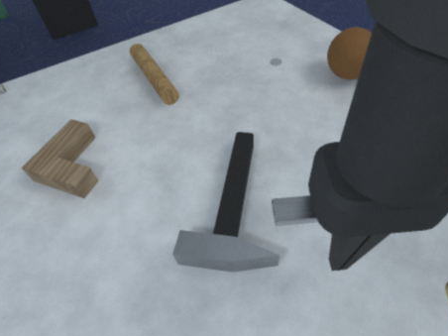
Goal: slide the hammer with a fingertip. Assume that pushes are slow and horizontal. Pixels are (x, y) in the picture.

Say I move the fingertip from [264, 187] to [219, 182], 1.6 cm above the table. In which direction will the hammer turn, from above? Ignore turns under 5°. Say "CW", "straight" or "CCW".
CCW
